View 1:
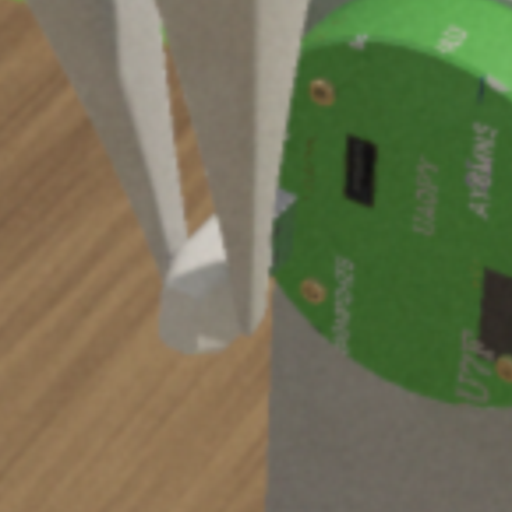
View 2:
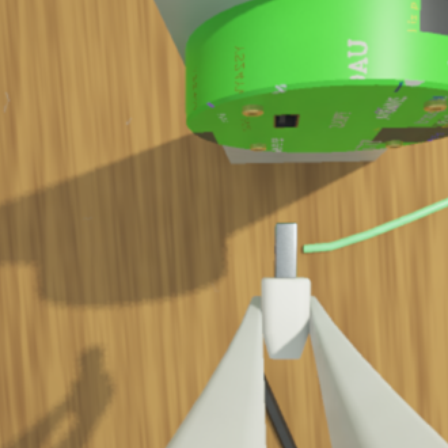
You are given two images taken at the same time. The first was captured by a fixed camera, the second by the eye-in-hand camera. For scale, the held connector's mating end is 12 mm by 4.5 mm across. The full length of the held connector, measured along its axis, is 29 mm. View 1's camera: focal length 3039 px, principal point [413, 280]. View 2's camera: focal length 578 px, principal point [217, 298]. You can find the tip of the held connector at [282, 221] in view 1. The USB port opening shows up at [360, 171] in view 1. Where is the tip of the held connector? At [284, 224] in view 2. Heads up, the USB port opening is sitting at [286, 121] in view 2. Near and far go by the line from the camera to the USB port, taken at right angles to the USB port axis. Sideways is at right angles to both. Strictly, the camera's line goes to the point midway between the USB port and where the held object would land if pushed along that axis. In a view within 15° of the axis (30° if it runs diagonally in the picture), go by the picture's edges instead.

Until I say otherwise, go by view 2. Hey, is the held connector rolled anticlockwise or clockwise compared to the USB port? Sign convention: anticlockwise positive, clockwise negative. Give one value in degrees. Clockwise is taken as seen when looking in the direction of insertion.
-2

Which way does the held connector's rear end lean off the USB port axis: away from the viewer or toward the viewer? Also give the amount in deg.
Toward, 1°

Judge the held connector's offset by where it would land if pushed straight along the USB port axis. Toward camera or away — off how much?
5.4 mm toward the camera.

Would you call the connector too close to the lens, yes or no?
Yes
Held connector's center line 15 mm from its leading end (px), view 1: [231, 270]
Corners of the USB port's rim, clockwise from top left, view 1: [348, 135], [375, 145], [371, 206], [345, 196]
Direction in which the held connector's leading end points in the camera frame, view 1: [0.49, -0.52, 0.70]
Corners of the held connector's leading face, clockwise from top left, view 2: [275, 222], [297, 222], [293, 226], [274, 226]
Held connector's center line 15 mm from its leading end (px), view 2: [284, 291]
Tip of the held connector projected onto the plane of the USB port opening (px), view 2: [285, 115]
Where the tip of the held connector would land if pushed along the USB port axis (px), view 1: [360, 143]
